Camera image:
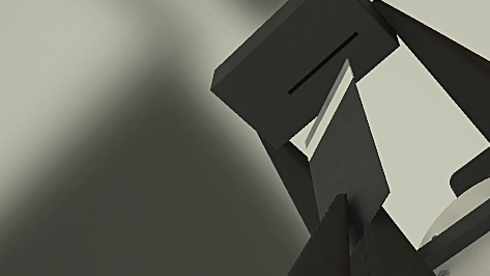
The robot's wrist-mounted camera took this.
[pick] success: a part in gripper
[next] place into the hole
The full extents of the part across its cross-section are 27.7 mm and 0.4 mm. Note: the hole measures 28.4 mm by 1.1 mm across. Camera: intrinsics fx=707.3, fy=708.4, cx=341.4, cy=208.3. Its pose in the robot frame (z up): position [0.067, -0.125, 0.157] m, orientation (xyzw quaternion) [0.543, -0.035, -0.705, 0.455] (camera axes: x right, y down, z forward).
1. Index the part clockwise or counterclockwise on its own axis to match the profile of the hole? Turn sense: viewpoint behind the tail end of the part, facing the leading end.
Clockwise

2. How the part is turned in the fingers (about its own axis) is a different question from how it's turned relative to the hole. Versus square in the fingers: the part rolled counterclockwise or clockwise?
Clockwise

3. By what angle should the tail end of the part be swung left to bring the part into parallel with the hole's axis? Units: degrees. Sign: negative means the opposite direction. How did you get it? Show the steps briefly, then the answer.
Leading end at [325, 101]
50 mm back along its center line: [354, 219]
If it were straight, that would be at [334, 203]
The difference has a component of 19.3 px right
At about 4.6 px/mm, that's 19.3 / 4.6 = 4.2 mm
Its tail end leans asin(4.2 / 50) = 5° that way, so its leading end points left
Answer: 5

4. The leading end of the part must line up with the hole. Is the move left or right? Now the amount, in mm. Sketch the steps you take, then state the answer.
Leading end at [325, 101], hole at [322, 64]
Gap along the axis ≈ 26.5 mm
Pushed straight in, it lands at [322, 63]
Its miss has a component of 0.1 px right
Scale that way ≈ 3.28 px/mm
Offset = 0.1 / 3.28 = 0.0 mm
Answer: 0.0 mm

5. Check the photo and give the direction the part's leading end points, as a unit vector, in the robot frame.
[-0.99, 0.13, 0.07]

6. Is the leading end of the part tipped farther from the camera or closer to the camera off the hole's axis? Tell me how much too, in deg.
6 degrees closer

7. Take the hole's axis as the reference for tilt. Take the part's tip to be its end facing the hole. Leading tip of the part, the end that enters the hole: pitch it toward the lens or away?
Away
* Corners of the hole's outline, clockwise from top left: [288, 92], [355, 32], [358, 34], [290, 94]
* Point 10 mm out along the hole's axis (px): [323, 77]
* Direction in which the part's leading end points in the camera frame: [-0.14, -0.63, 0.76]
